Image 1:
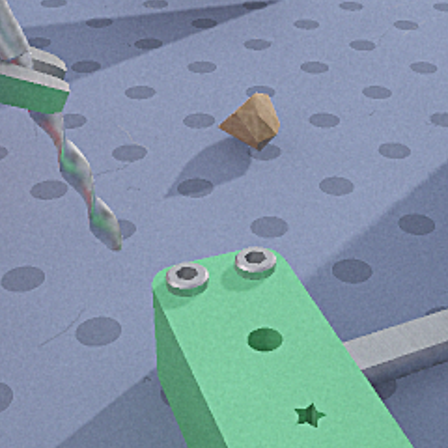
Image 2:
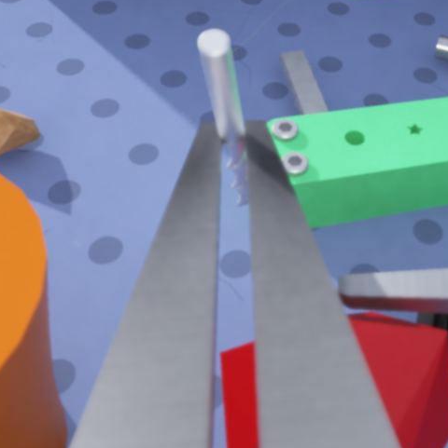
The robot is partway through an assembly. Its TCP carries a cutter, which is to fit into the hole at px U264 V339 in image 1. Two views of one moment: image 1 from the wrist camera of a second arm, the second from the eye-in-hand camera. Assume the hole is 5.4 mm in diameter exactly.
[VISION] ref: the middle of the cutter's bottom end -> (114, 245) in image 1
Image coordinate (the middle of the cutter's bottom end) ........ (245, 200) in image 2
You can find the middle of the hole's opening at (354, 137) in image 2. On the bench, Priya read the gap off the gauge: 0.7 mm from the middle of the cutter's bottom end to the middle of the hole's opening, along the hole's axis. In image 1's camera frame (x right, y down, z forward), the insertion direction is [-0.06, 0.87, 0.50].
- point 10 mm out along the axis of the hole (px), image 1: (265, 287)
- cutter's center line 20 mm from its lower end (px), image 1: (65, 150)
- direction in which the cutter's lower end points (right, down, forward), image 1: [0.26, 0.82, 0.52]
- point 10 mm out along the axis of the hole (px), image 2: (358, 110)
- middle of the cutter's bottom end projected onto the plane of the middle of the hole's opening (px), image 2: (245, 202)
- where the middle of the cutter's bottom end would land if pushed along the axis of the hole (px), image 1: (114, 249)
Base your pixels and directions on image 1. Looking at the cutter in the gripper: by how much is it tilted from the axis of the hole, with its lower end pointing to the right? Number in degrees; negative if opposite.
19
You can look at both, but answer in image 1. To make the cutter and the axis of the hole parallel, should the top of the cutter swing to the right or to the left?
right
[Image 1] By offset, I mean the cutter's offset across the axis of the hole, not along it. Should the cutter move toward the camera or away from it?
toward
